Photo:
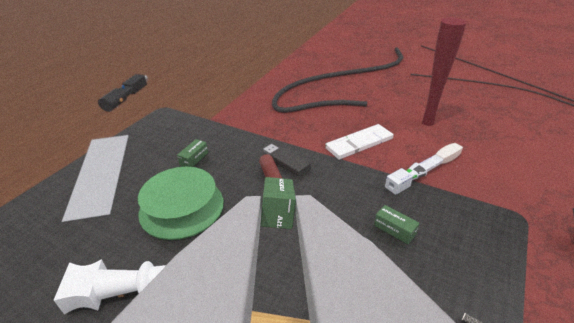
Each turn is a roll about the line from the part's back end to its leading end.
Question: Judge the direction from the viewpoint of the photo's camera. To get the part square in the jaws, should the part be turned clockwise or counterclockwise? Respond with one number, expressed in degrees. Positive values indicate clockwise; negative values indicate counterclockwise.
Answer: -6.7
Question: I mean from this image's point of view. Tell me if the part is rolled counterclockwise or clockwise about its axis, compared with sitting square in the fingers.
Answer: clockwise
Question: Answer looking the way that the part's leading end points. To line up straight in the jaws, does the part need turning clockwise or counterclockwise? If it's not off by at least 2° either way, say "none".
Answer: counterclockwise
